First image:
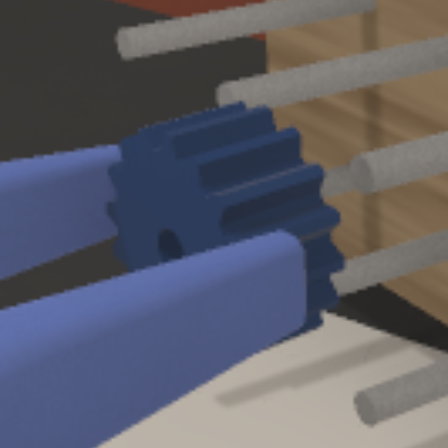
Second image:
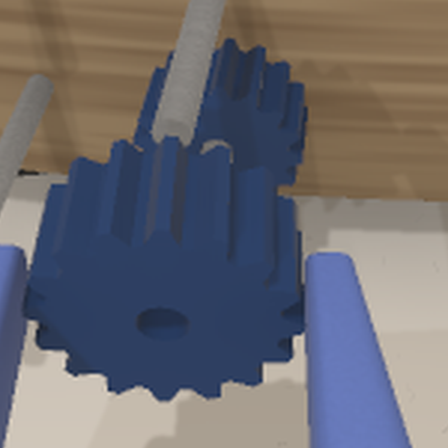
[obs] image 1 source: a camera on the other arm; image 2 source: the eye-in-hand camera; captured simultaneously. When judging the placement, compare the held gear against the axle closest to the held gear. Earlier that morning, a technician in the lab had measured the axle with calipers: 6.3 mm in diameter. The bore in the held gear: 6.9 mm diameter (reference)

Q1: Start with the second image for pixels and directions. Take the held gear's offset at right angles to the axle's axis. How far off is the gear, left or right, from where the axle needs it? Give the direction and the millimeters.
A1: 3.3 mm right
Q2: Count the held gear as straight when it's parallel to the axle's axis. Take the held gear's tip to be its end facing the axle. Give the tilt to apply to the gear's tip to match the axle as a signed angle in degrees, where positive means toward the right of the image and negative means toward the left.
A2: +6°
